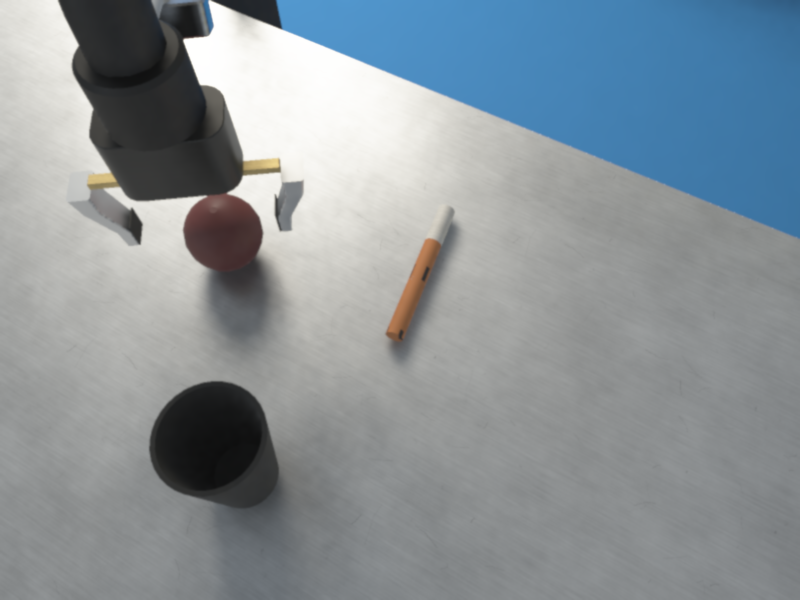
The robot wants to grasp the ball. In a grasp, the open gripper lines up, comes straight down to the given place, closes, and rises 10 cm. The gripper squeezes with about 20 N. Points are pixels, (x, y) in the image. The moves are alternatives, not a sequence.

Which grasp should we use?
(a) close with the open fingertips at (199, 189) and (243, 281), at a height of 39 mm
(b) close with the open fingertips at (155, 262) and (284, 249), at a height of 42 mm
(a)
